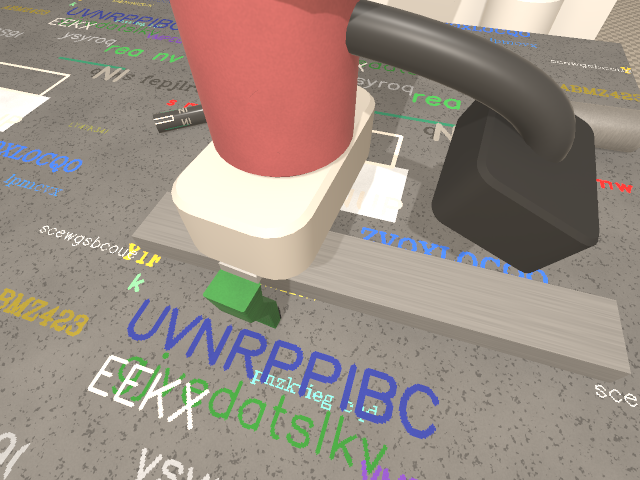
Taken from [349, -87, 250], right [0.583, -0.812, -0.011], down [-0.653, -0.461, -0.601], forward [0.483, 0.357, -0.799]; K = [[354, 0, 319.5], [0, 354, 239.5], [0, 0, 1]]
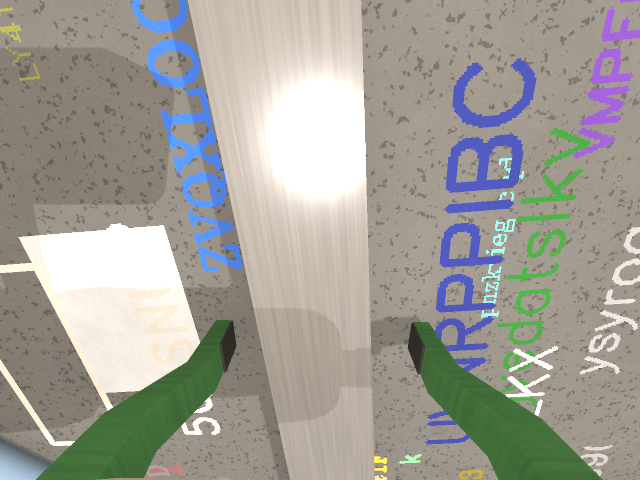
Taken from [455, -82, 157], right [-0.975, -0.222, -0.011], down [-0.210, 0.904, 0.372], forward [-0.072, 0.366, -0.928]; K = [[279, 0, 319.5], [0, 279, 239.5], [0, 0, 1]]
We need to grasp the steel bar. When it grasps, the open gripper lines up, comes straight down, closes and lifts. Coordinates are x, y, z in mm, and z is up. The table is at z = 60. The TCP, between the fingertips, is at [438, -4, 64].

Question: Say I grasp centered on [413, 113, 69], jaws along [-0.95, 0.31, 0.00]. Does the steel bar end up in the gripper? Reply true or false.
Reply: false
